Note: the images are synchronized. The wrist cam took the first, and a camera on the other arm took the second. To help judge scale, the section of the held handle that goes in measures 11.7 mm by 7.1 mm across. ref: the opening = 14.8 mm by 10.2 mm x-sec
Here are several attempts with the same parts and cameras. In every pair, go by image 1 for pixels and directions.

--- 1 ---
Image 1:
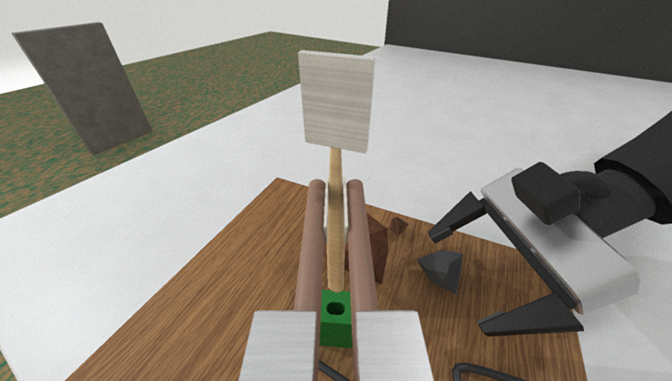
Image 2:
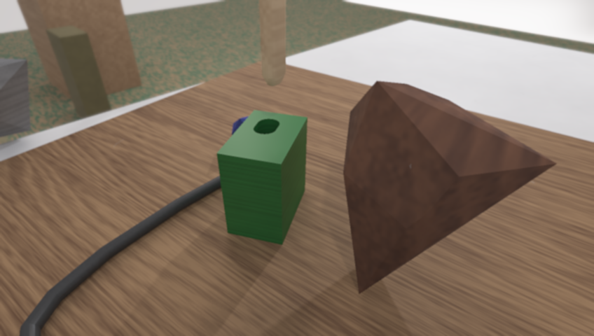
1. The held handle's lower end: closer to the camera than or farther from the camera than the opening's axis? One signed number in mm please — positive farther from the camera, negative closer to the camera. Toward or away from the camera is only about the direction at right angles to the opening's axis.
4.0

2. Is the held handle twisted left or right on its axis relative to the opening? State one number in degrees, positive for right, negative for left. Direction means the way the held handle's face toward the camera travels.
-15

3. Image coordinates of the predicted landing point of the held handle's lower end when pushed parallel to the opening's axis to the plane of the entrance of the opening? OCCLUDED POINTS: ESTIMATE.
[335, 303]

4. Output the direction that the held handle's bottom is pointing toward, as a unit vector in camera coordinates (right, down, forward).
[0.00, 0.77, 0.64]

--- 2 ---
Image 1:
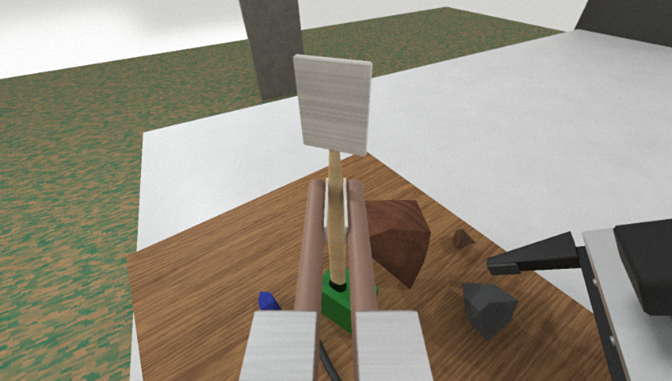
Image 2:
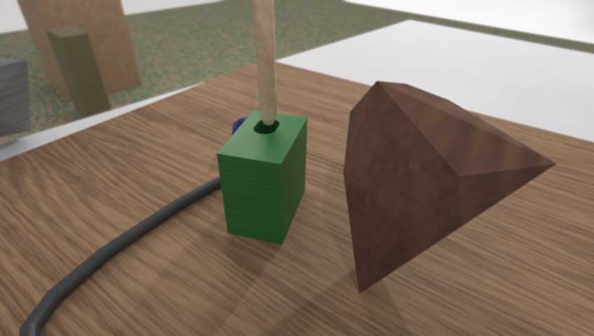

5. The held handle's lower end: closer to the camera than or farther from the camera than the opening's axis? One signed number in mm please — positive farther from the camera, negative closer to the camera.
1.0

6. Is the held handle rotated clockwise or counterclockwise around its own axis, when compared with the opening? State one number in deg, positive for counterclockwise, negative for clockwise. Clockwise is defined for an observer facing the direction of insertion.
15

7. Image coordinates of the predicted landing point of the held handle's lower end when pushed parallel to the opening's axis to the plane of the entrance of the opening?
[338, 283]

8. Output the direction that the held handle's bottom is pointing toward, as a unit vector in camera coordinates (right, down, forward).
[0.02, 0.73, 0.69]

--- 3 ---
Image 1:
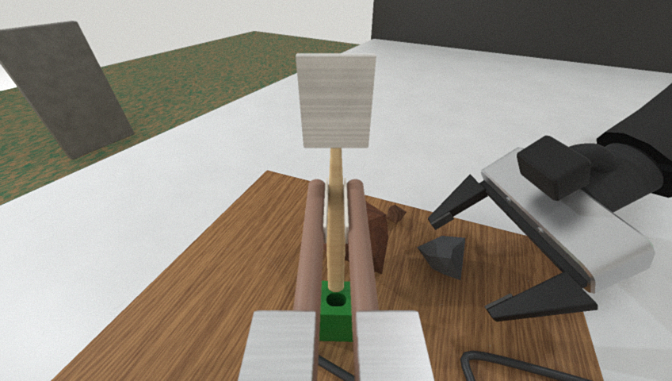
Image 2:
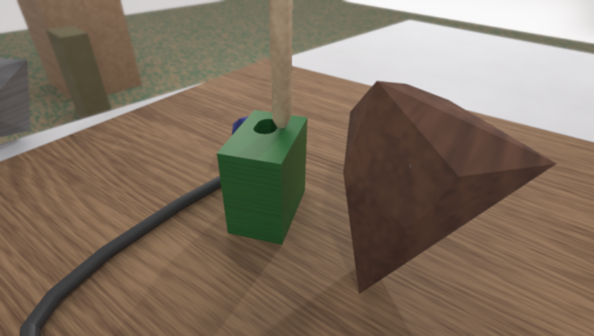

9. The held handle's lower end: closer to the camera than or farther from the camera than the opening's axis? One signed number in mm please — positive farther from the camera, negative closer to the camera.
7.2

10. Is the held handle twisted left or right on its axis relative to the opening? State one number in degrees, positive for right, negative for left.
2

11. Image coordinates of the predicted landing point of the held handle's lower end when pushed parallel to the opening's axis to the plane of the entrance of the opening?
[335, 290]

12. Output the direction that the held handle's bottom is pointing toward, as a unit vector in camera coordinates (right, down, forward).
[0.00, 0.77, 0.64]

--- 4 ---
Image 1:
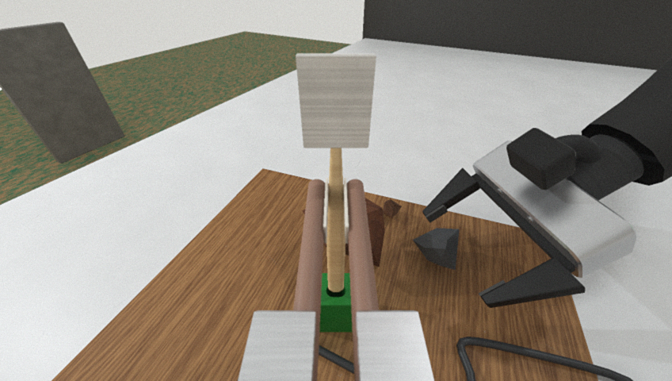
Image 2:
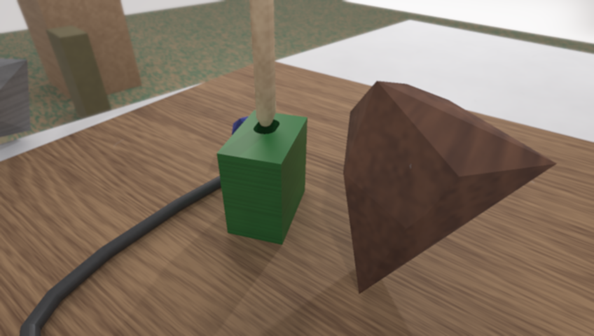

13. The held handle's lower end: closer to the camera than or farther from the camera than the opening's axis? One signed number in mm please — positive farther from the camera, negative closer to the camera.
0.0

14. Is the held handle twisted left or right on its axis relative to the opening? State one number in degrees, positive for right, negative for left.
0

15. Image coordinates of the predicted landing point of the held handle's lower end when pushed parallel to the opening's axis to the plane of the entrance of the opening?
[335, 290]

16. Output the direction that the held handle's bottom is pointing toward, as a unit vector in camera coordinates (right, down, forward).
[0.00, 0.77, 0.64]

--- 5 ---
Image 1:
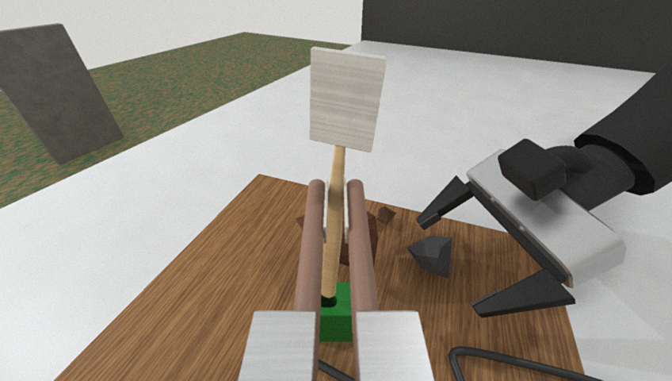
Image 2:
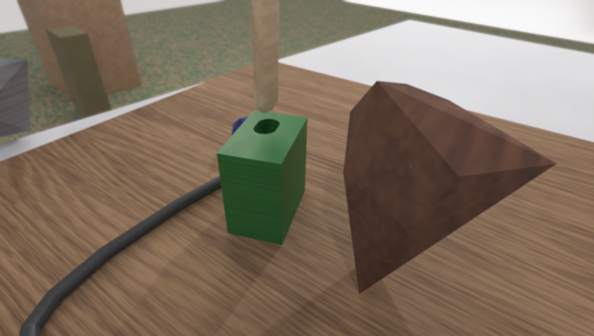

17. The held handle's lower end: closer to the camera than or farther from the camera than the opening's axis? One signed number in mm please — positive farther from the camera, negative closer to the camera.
0.2

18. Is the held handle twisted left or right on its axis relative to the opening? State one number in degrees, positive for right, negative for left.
-18

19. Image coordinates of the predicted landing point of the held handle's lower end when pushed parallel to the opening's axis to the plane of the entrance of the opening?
[327, 300]

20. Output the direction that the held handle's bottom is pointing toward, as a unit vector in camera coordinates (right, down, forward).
[-0.07, 0.80, 0.60]

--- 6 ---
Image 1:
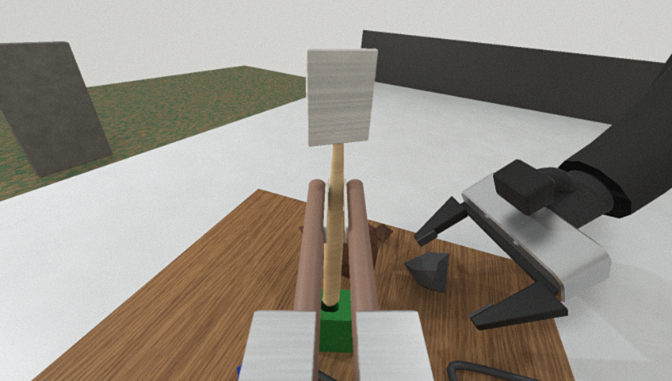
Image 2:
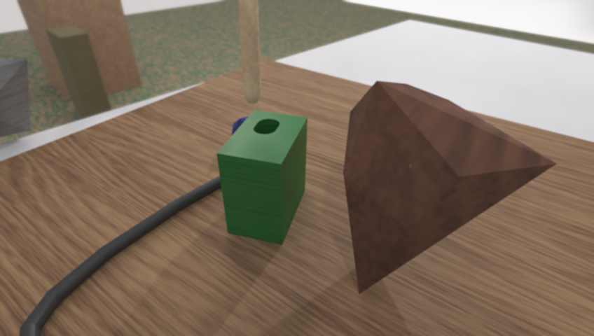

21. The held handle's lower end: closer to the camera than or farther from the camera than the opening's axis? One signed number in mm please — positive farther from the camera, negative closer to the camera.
-5.8

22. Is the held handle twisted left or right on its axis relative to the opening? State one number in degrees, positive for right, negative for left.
19

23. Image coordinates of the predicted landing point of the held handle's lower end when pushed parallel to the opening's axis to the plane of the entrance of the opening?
[330, 312]

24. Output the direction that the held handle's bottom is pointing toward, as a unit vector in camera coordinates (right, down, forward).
[-0.04, 0.84, 0.54]
